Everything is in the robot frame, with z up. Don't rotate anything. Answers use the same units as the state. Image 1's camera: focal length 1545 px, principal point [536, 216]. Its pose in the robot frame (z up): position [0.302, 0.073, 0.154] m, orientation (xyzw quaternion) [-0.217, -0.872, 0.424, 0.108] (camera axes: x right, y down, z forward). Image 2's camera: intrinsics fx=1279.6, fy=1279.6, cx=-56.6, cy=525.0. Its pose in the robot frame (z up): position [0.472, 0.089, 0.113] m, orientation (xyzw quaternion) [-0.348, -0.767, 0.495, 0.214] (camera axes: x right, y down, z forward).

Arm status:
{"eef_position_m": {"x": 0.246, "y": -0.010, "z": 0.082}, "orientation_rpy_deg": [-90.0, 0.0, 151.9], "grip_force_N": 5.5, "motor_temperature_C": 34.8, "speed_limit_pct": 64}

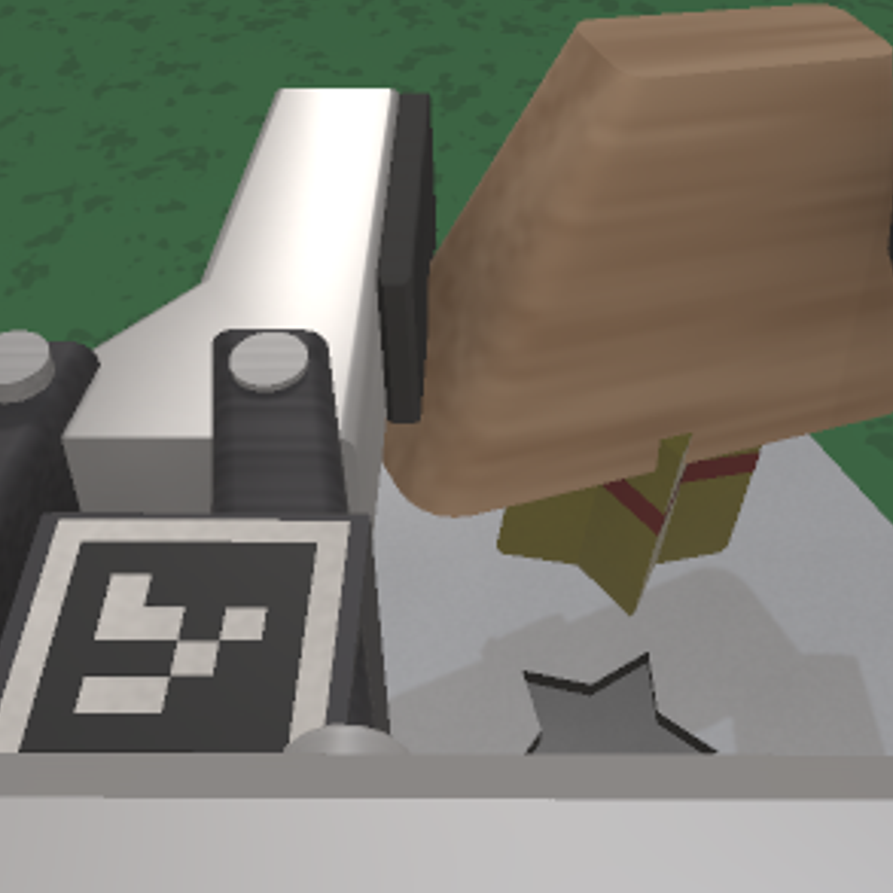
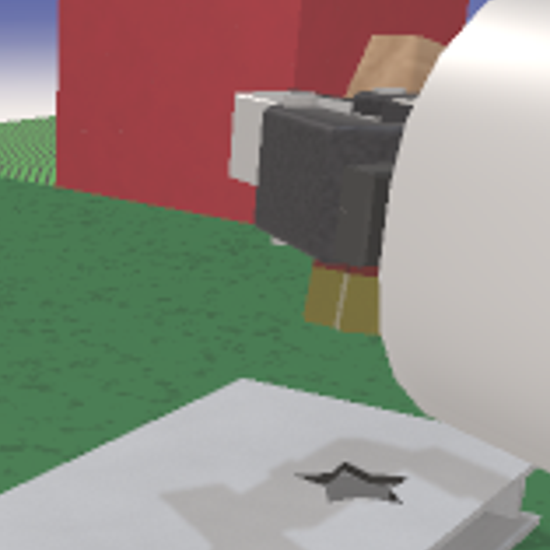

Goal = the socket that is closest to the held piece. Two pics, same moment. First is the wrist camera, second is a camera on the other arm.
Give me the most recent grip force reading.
5.5 N
